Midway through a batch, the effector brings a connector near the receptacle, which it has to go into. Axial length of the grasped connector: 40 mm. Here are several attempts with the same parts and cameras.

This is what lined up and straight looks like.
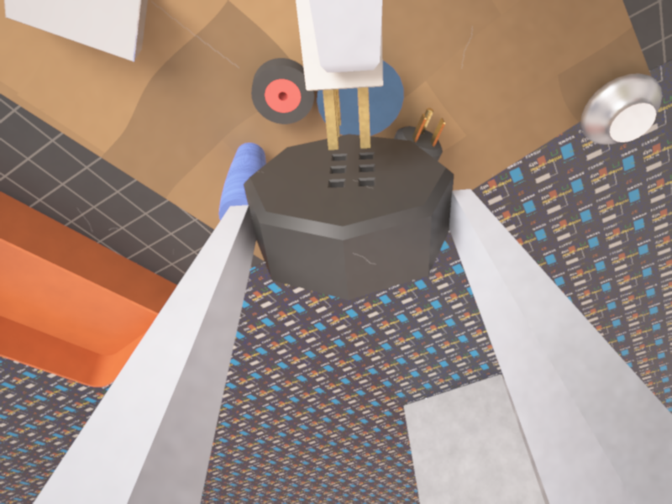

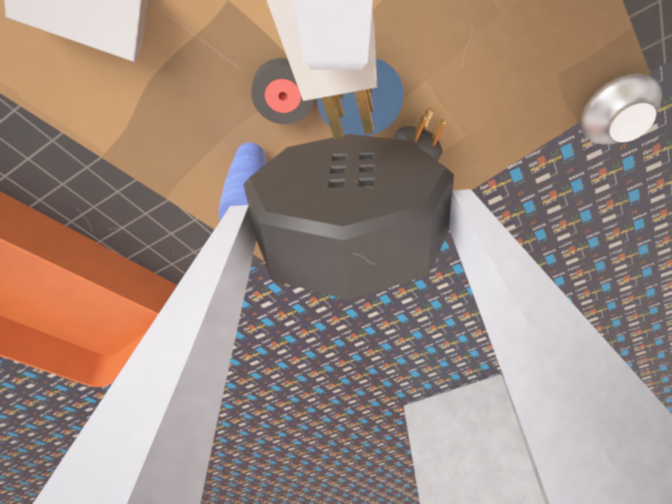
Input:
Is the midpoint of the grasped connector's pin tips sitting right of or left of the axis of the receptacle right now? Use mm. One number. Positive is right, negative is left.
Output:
1.3
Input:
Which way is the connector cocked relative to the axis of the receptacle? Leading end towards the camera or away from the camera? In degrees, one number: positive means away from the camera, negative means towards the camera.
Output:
20
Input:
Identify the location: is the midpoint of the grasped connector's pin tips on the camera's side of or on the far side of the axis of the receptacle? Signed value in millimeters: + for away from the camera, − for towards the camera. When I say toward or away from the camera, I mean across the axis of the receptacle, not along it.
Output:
5.0
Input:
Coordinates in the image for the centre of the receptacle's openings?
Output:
[352, 168]

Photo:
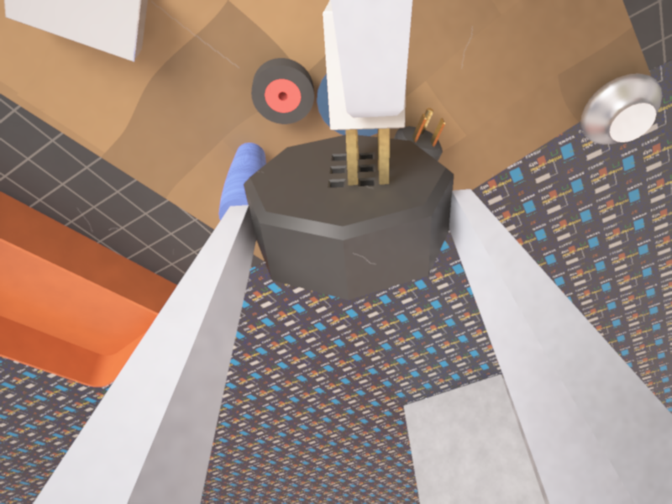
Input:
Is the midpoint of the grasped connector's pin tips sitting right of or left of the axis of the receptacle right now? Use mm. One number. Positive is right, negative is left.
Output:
4.3
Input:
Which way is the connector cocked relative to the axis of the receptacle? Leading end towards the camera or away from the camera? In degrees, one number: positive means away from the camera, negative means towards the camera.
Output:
-2
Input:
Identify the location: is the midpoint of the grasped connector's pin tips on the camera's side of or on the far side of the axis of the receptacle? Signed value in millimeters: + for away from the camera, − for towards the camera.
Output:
-2.0
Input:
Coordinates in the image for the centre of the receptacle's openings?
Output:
[352, 168]

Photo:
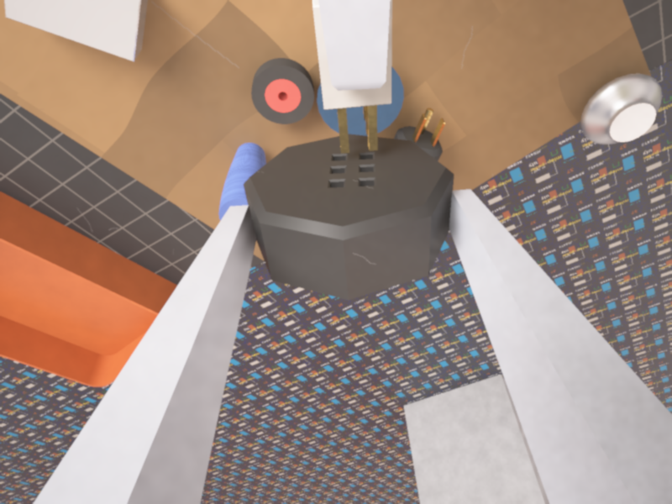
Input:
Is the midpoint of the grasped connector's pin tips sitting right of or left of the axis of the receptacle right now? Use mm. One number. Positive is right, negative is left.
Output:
1.8
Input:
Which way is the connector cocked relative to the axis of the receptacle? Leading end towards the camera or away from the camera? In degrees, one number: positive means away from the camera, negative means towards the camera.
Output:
11
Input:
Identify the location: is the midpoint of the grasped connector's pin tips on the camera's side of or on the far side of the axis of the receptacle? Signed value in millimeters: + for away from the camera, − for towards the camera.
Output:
13.9
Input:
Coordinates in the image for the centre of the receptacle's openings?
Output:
[352, 168]

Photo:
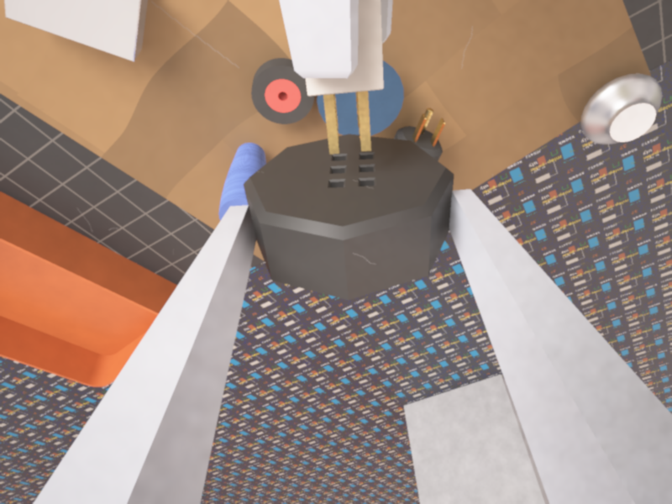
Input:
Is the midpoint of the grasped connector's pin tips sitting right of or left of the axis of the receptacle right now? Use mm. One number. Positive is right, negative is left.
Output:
-0.4
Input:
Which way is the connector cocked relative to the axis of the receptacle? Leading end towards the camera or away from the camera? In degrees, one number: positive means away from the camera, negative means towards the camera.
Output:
0
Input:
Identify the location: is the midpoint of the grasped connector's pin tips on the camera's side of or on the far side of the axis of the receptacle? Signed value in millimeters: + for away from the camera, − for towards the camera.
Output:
0.2
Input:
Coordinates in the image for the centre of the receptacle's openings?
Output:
[352, 168]

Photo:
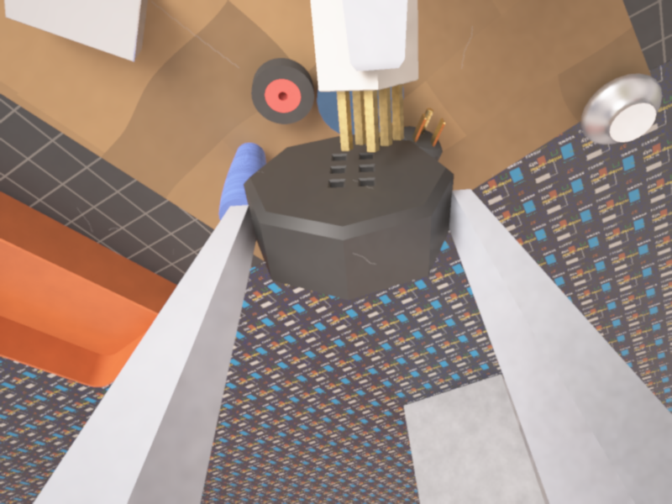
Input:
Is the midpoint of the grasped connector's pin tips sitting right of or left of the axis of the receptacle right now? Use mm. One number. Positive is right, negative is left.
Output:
6.3
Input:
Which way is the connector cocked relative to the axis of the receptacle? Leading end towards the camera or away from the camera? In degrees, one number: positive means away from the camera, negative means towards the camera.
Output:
-12
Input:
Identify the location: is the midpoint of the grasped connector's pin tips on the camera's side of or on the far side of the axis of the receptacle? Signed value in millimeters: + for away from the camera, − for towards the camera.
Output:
6.7
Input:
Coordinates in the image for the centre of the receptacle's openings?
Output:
[352, 168]

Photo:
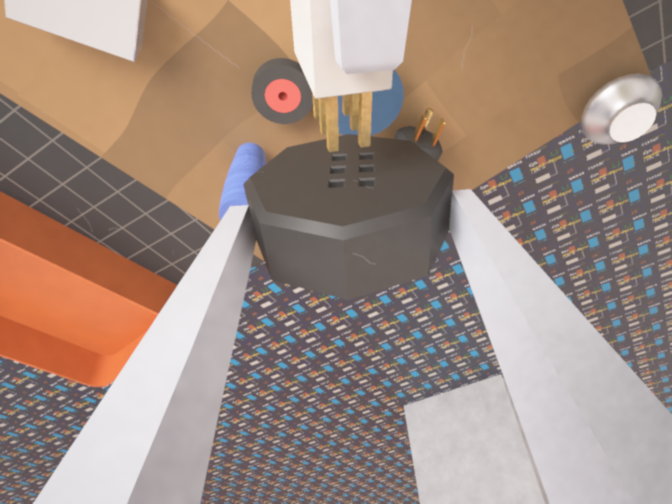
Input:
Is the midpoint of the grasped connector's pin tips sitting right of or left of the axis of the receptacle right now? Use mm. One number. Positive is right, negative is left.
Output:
-2.4
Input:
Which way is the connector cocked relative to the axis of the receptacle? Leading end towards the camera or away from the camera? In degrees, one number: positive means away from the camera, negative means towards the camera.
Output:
9
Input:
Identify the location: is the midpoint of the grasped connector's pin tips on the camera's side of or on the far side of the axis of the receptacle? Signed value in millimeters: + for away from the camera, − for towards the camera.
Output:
-1.7
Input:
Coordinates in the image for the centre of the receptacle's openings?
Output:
[352, 168]

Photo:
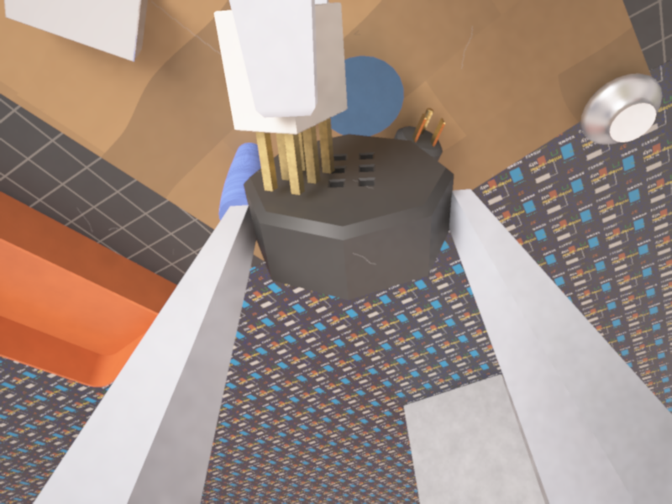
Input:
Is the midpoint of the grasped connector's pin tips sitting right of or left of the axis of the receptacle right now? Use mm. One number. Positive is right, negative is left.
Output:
-14.1
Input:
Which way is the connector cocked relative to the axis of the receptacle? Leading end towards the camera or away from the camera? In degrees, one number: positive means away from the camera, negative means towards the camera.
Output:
-7
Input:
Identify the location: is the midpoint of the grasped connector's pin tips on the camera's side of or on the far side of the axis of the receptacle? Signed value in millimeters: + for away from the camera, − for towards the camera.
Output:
-6.5
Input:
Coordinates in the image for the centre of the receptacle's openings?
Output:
[352, 168]
